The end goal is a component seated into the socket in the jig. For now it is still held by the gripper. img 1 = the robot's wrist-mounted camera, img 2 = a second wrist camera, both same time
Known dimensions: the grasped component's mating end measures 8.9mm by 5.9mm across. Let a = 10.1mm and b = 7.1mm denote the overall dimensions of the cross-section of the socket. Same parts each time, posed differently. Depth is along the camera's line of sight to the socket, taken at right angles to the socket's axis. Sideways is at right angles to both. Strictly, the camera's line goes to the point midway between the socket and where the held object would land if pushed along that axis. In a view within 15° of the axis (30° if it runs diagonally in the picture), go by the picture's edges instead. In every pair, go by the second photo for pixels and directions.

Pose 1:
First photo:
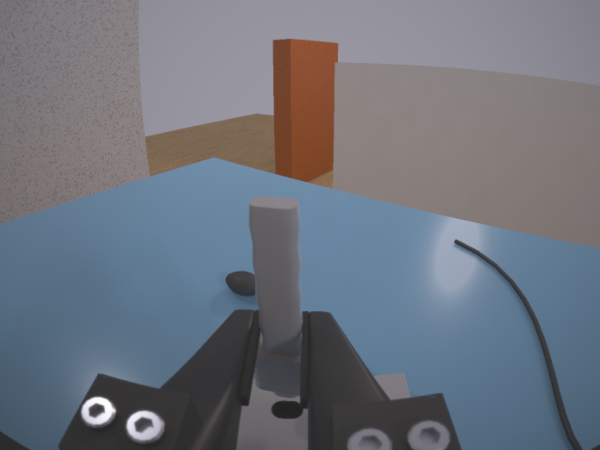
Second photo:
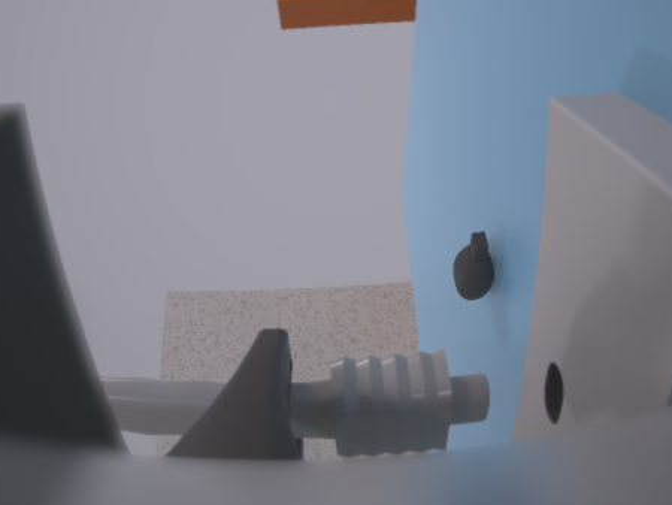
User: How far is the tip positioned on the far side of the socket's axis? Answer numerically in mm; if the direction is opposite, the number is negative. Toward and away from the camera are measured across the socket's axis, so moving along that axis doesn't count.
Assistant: 0.9
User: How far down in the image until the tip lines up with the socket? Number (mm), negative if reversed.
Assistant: 1.1
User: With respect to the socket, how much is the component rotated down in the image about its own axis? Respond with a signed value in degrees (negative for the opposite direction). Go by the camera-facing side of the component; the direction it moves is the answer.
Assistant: 10
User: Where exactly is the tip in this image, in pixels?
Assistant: (484, 397)
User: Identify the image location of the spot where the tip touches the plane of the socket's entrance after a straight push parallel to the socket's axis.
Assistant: (550, 386)

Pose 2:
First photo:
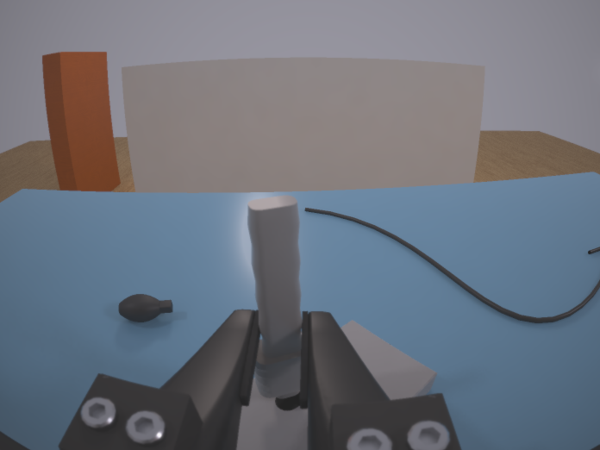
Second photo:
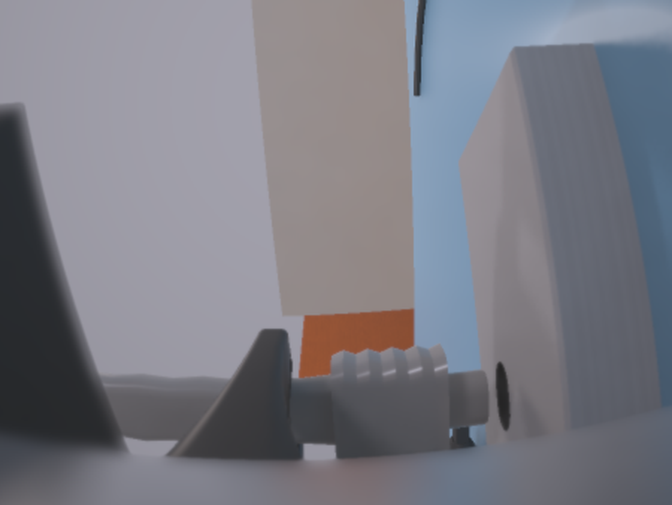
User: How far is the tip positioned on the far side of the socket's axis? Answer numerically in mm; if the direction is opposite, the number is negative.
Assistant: 2.4
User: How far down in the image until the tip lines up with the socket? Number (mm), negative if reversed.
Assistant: 0.3
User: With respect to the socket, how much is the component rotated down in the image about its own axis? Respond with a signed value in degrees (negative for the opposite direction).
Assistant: 18
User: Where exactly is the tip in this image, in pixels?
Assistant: (484, 396)
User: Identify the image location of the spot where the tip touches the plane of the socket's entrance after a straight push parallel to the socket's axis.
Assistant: (498, 394)
